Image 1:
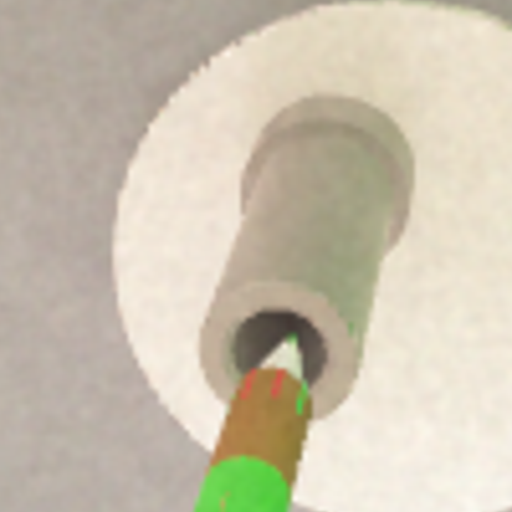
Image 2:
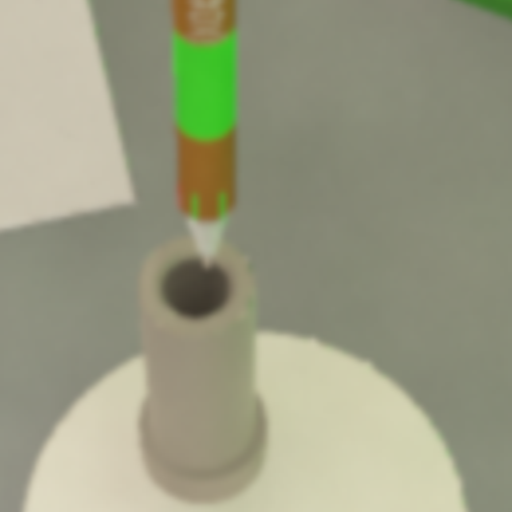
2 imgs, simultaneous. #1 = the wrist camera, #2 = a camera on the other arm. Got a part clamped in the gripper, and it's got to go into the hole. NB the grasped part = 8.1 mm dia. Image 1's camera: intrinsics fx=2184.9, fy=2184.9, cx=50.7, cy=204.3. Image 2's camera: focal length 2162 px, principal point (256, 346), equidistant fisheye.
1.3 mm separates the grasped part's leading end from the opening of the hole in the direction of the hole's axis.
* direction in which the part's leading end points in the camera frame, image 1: [0.21, -0.33, 0.92]
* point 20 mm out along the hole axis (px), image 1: (252, 443)
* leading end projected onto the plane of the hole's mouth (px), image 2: (208, 269)
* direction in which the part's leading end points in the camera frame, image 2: [-0.01, 0.51, 0.86]
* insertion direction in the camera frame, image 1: [0.22, -0.37, 0.90]
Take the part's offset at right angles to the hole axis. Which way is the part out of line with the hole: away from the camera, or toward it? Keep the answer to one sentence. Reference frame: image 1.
It is out of line toward the camera.
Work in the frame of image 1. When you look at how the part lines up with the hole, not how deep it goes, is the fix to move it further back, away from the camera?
Yes
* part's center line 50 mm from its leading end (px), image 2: (205, 56)
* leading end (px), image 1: (291, 339)
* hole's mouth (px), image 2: (195, 284)
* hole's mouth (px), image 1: (277, 356)
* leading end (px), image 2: (207, 264)
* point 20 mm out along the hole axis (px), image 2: (192, 213)
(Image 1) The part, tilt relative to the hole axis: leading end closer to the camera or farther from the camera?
farther
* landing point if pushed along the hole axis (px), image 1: (293, 334)
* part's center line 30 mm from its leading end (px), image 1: (255, 463)
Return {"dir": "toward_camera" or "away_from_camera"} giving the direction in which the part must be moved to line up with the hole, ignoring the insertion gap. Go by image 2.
{"dir": "toward_camera"}
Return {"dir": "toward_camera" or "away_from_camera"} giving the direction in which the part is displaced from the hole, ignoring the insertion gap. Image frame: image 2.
{"dir": "away_from_camera"}
